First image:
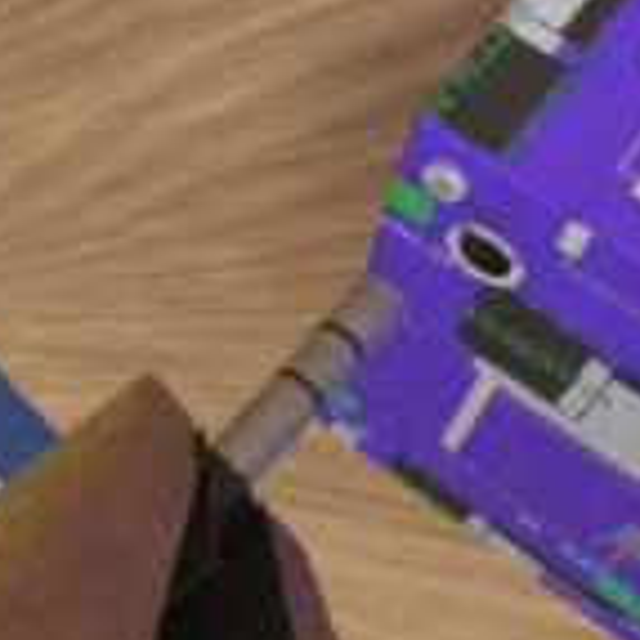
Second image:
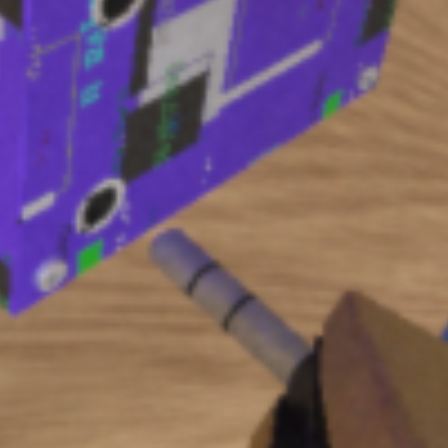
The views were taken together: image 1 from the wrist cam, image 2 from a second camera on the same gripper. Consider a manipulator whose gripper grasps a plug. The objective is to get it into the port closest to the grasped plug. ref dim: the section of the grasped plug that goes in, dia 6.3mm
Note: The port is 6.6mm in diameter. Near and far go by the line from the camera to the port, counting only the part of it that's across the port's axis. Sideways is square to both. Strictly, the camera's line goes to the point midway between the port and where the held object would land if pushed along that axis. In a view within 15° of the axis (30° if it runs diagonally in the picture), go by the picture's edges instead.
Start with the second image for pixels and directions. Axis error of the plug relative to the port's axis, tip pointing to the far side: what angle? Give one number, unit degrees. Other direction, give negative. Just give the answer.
0
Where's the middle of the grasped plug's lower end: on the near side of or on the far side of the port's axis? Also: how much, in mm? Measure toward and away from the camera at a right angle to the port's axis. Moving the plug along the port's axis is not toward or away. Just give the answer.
Far side, 9.3 mm
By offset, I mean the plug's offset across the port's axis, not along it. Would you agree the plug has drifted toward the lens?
No
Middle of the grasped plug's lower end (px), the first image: (389, 290)
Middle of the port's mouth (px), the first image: (484, 255)
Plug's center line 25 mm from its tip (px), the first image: (250, 444)
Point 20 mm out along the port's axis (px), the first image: (378, 388)
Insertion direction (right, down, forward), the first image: [0.63, -0.70, 0.34]
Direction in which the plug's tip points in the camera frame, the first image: [0.66, -0.66, 0.37]
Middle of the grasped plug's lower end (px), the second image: (161, 241)
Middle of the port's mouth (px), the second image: (100, 206)
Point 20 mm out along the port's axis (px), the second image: (202, 286)
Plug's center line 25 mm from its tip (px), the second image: (281, 350)
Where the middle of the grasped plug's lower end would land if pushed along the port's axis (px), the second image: (130, 218)
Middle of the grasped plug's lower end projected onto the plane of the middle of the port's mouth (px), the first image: (421, 252)
